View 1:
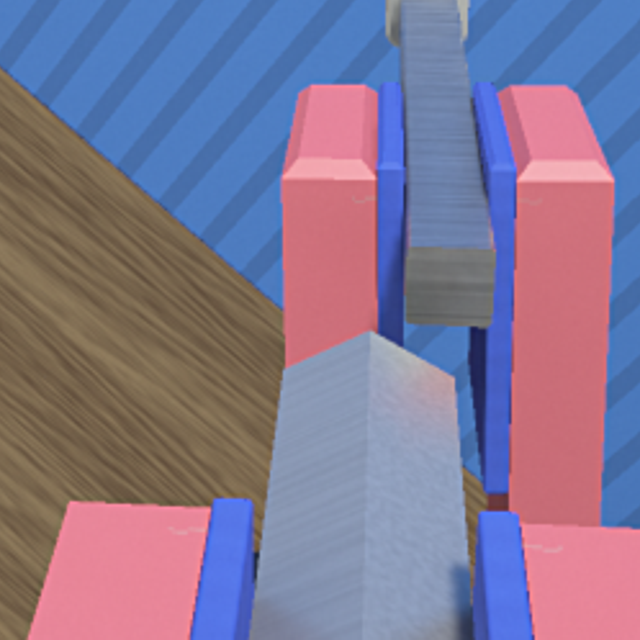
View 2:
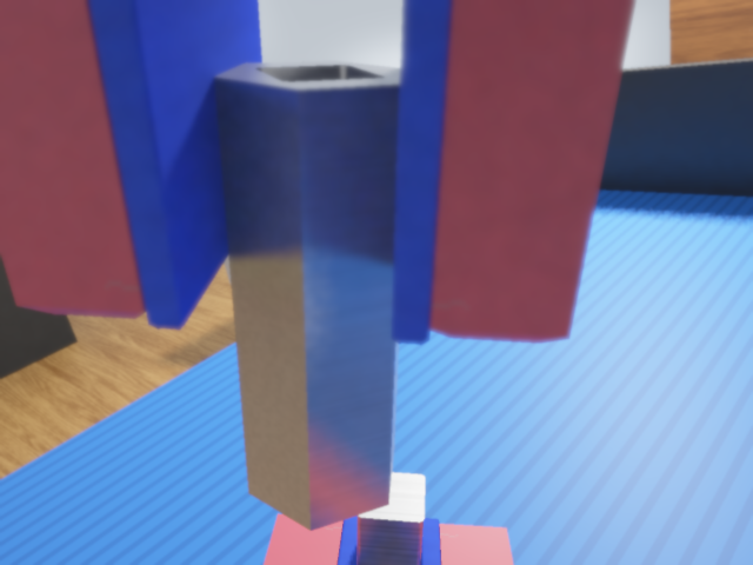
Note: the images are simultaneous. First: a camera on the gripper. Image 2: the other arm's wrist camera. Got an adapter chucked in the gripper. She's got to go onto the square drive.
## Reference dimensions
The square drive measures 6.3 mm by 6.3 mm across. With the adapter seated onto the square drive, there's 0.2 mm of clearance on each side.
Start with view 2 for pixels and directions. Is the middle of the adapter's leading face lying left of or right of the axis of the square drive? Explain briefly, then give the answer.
Leading end at [324, 473], square drive at [392, 495]
Gap along the axis ≈ 7.4 mm
Pushed straight on, it lands at [325, 536]
Its miss has a component of 65.6 px left
Scale that way ≈ 10.53 px/mm
Offset = 65.6 / 10.53 = 6.2 mm
=> left
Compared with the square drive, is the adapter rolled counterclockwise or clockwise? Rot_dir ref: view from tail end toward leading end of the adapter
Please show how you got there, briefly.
Across its leading end, its midline runs from [253, 494] to [390, 454]
Matched to the square drive, that would run from [253, 468] to [397, 479]
So it's rolled about 30° counterclockwise
=> counterclockwise
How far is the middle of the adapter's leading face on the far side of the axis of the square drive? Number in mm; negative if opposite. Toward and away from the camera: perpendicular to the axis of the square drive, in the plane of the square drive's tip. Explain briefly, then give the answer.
View 2: leading end at [324, 473], square drive at [392, 495]
View 1: leading end at [367, 413], square drive at [449, 287]
Let g be the gap along the axis, d the offset away from view 2's camera, and s the offset to the right in view 2
s ≈ -6.2 mm
In view 2 it looks 1.4 mm out along the axis: 0.72 g + 0.69 d + 0.04 s = 1.4
In view 1 it looks 8.1 mm out along the axis: 0.49 g - 0.87 d + 0.02 s = 8.1
Solving: g = 7.4 mm, d = -5.3 mm
=> -5.3
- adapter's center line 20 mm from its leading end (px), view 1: [361, 623]
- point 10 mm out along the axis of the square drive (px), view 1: [456, 362]
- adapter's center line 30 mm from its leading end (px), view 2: [319, 122]
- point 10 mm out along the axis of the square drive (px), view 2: [395, 412]
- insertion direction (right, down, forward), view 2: [-0.02, 0.90, 0.43]
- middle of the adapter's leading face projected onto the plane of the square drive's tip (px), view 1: [368, 354]
